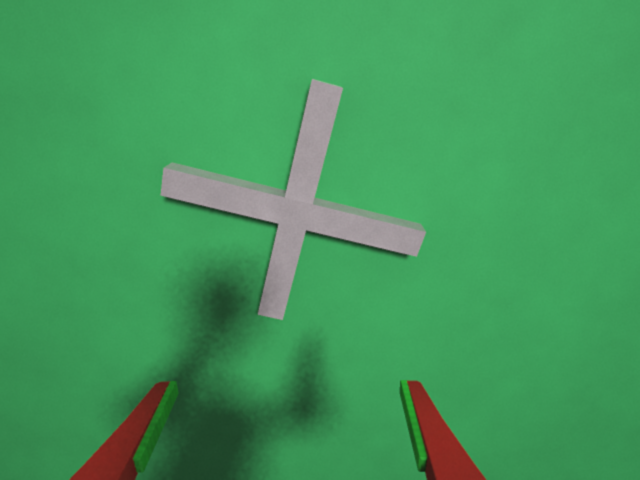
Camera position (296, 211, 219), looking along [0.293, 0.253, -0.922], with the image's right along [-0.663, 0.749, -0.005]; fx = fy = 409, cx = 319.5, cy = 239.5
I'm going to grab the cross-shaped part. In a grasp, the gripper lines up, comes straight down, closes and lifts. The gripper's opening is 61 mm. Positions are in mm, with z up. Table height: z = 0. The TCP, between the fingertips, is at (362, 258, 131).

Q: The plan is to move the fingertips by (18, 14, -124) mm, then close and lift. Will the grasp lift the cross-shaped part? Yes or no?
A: Yes

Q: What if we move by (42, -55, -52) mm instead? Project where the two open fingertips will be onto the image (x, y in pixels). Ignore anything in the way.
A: (43, 280) and (200, 279)

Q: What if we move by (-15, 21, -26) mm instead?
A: (280, 339) and (461, 338)

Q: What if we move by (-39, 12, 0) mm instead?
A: (303, 323) and (543, 322)

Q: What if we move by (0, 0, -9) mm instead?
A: (187, 365) and (394, 364)

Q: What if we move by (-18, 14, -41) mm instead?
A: (274, 296) and (441, 295)

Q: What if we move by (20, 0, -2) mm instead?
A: (143, 419) and (349, 418)
